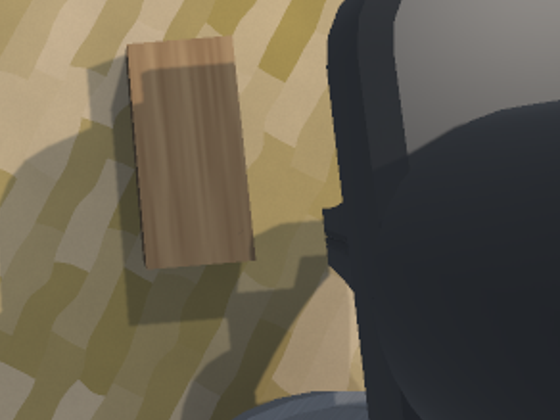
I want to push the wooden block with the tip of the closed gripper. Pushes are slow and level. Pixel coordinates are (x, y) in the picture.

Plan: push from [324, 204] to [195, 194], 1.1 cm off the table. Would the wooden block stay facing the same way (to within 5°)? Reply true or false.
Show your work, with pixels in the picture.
In the picture, it goes mostly left.
The center of mass is at [186, 151].
The push's line passes below the center of mass.
Pushing left, below the center of mass, turns it clockwise.
Answer: false
